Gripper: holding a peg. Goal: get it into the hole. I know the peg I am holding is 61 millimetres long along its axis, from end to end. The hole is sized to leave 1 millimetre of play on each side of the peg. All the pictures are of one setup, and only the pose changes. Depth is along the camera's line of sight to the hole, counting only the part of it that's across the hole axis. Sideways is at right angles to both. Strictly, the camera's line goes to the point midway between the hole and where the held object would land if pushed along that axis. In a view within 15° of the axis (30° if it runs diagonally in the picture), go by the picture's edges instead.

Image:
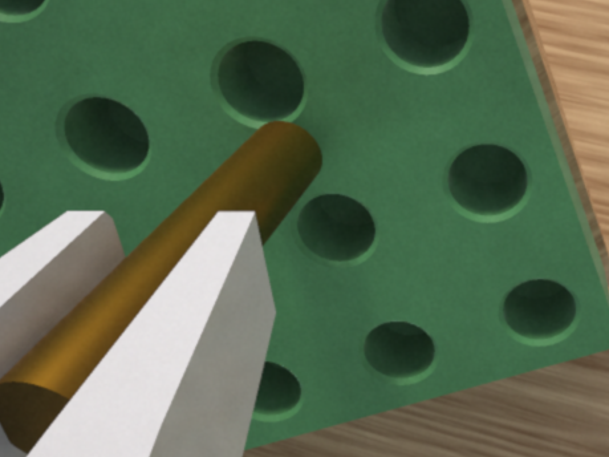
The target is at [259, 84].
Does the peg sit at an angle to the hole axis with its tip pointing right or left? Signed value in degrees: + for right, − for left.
8
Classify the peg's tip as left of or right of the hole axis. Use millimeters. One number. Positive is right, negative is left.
3.7
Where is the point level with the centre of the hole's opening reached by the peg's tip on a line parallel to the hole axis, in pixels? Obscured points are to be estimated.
[289, 150]

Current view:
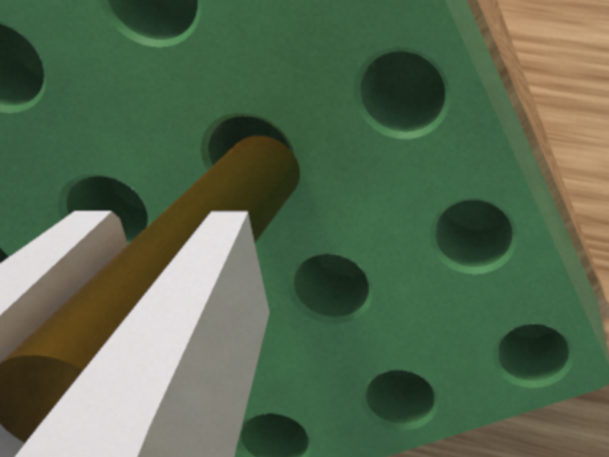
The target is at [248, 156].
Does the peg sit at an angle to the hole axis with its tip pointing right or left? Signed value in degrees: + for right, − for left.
2
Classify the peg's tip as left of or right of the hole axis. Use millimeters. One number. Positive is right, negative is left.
3.8
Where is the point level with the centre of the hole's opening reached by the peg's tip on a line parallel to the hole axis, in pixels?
[265, 168]

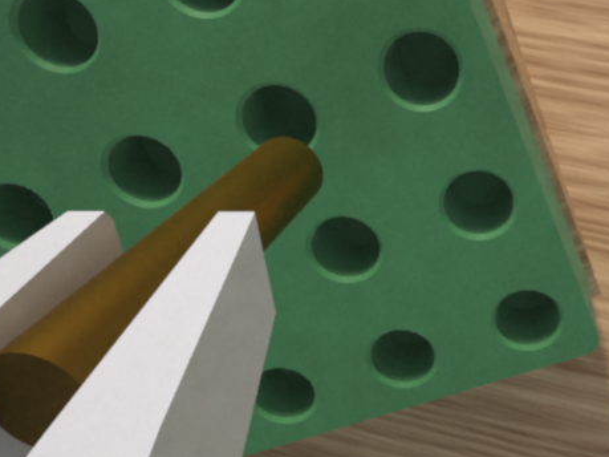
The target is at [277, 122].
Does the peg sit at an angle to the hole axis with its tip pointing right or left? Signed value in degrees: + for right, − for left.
8
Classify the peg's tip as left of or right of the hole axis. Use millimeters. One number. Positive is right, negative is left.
6.5
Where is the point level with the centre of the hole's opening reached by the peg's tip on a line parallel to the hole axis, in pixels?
[311, 140]

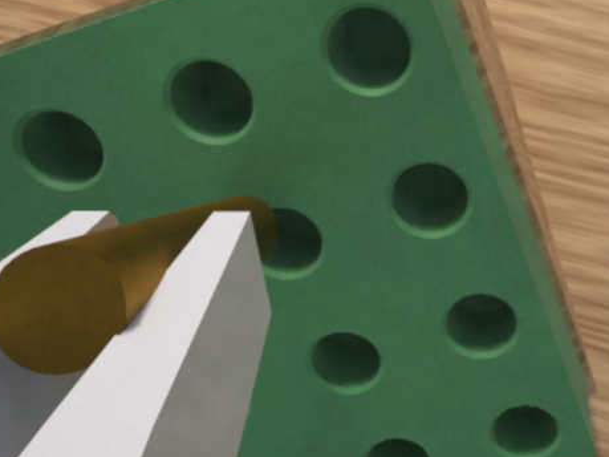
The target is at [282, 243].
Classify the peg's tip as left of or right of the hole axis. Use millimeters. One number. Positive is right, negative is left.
-7.8
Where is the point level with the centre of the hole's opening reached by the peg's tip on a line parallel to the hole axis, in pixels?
[255, 213]

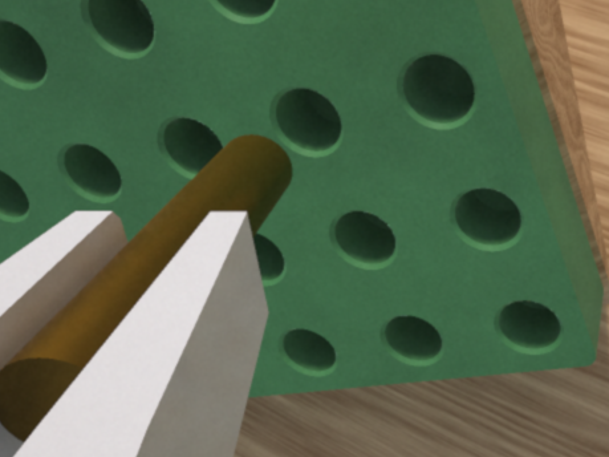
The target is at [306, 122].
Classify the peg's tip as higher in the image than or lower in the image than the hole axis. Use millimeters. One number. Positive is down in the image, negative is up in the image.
-0.2
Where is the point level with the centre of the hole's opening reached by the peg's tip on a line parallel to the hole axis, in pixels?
[313, 114]

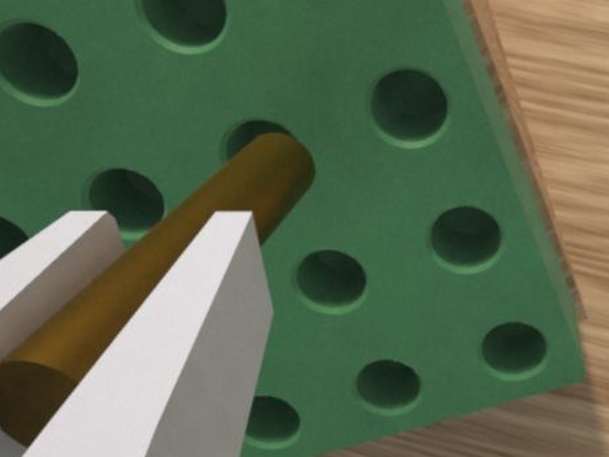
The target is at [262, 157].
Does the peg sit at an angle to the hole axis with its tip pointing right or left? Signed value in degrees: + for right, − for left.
7
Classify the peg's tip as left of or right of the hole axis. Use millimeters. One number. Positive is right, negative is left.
7.3
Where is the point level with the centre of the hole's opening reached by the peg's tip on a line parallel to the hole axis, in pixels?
[296, 143]

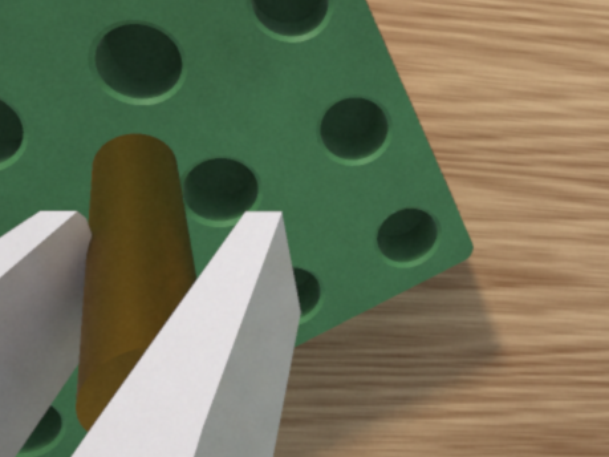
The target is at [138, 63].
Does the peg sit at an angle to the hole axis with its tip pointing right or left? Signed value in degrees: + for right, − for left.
-8
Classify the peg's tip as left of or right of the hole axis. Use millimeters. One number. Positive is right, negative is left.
6.6
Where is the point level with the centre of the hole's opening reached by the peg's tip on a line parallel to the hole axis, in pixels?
[149, 131]

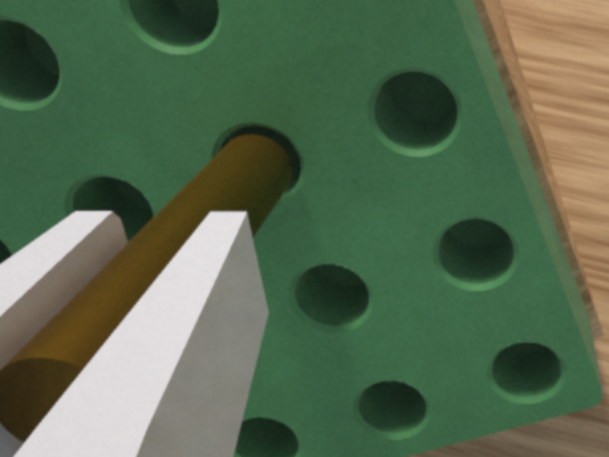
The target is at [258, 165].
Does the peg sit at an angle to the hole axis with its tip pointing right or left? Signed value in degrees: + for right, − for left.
0
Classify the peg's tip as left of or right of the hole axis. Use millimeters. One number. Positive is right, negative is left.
0.0
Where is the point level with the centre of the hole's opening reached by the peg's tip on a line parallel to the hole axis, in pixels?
[258, 165]
